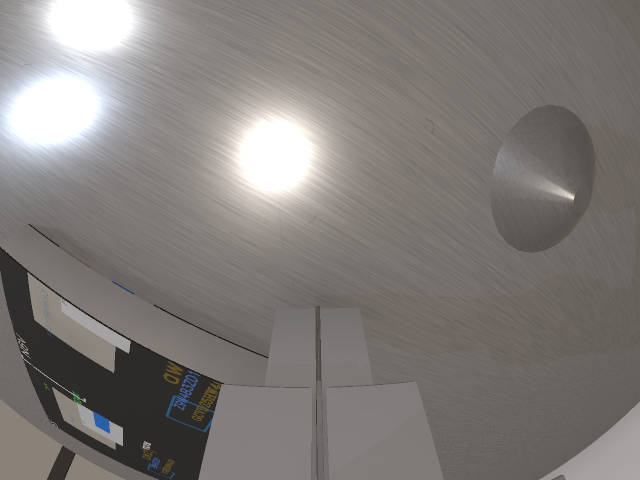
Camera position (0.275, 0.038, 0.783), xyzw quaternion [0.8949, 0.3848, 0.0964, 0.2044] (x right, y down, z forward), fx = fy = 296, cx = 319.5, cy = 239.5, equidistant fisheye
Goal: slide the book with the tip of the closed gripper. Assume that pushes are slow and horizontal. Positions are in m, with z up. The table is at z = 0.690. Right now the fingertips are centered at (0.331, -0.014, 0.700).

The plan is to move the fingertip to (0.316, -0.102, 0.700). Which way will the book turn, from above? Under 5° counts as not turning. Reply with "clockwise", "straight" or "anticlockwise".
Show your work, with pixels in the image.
The push goes from (317, 326) to (175, 387).
In the image, it goes mostly left.
The center of mass is at (118, 410).
The push's line passes through the center of mass.
Pushing left, through the center of mass, slides it with almost no turn.
Answer: straight
